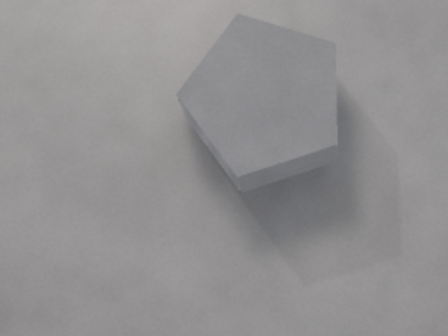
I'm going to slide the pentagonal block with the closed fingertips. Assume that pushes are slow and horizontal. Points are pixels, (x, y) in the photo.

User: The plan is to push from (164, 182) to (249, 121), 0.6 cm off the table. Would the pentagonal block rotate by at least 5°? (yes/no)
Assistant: no
